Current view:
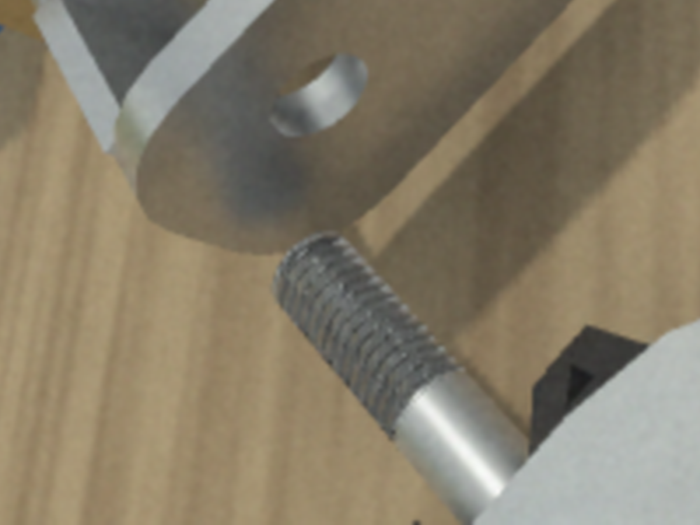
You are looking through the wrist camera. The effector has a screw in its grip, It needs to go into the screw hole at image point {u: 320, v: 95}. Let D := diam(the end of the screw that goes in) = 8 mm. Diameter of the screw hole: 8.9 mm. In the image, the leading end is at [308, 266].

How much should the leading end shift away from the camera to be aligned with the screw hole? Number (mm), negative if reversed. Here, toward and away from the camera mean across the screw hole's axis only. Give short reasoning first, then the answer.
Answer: Leading end at [308, 266], screw hole at [320, 95]
Gap along the axis ≈ 3.9 mm
Pushed straight in, it lands at [289, 234]
Its miss has a component of 96.8 px away from the camera
Scale that way ≈ 6.6 px/mm
Offset = 96.8 / 6.6 = 14.7 mm
So: -14.7

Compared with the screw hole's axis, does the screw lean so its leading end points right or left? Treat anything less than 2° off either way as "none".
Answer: Left

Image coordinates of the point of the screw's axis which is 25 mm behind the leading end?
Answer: [482, 467]

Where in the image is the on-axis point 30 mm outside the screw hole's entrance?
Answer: [505, 375]
